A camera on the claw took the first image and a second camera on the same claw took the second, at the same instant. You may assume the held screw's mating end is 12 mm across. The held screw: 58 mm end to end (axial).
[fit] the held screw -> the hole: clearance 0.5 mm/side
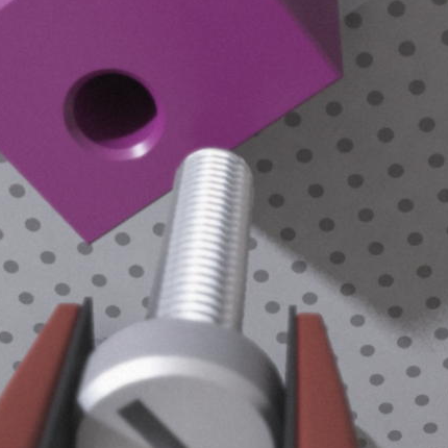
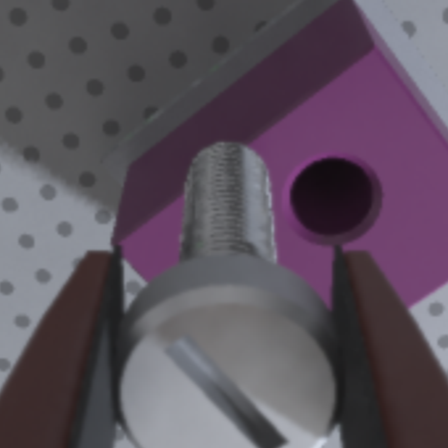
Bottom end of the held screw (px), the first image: (214, 181)
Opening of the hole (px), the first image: (114, 115)
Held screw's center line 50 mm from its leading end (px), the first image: (182, 400)
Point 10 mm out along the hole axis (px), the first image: (103, 145)
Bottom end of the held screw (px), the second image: (227, 179)
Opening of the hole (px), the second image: (332, 200)
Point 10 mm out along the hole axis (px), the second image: (338, 226)
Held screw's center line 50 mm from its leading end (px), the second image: (227, 354)
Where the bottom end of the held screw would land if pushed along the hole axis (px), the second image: (227, 160)
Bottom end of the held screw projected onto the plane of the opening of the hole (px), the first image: (218, 157)

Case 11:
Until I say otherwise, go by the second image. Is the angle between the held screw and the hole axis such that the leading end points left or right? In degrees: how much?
0°

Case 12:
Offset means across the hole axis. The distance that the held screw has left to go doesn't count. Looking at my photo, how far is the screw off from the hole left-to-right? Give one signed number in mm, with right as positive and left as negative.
-15.0 mm

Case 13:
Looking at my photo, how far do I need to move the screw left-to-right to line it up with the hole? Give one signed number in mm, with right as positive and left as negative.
+15.0 mm

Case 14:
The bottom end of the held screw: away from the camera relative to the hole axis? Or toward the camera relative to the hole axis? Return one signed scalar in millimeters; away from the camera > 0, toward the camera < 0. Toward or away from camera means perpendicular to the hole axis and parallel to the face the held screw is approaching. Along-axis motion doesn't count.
-8.6

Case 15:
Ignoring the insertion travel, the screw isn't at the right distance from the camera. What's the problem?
It's too close to the camera.
